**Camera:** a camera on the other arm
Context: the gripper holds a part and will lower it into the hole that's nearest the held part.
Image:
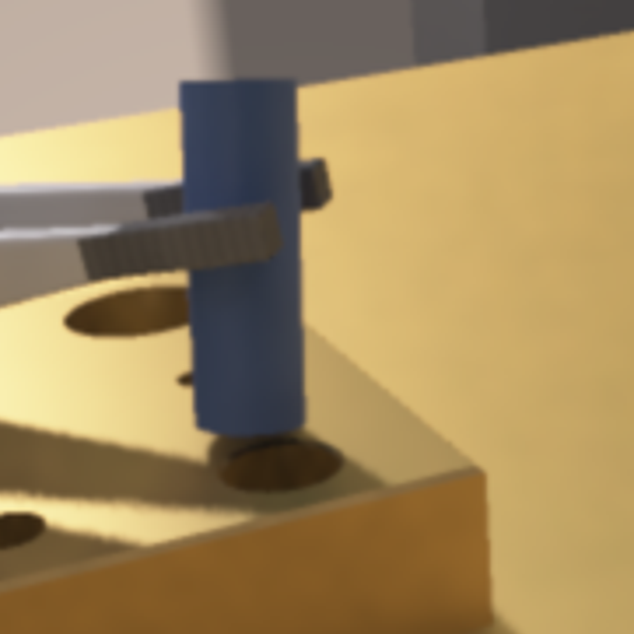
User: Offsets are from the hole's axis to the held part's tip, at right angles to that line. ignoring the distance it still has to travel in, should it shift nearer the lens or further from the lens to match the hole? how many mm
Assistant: nearer the lens, 11.9 mm

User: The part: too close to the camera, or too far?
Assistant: Too far

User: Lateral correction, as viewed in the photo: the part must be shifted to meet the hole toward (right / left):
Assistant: Right

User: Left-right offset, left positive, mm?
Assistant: 4.1 mm

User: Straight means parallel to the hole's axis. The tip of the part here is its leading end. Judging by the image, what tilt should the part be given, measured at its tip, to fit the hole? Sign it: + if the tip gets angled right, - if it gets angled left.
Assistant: 5°

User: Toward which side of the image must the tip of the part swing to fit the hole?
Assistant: Right

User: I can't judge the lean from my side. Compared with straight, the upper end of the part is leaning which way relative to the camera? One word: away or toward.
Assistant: away

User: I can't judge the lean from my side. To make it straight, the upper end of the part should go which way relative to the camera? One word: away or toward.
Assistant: toward

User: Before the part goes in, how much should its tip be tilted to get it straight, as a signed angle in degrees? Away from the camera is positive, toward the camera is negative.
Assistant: +11°
